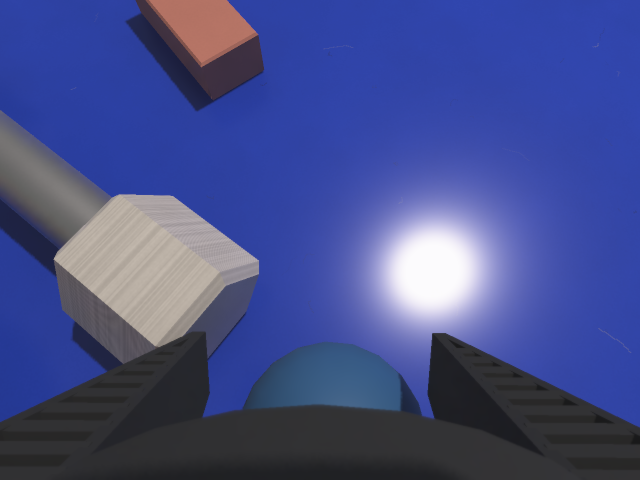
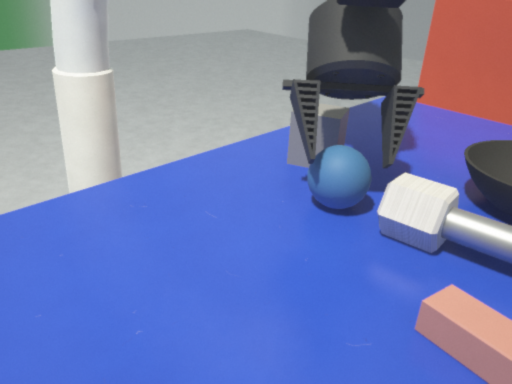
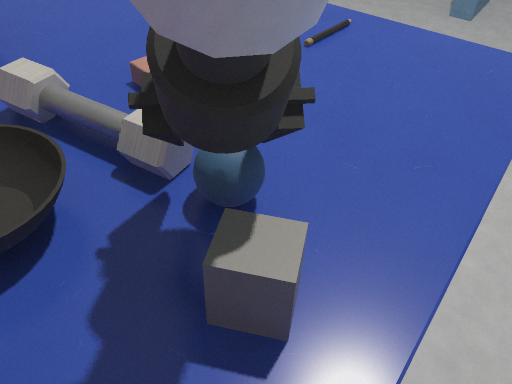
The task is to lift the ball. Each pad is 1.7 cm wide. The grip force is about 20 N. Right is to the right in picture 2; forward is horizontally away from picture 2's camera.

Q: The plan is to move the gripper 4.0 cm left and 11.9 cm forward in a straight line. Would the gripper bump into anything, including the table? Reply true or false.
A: true
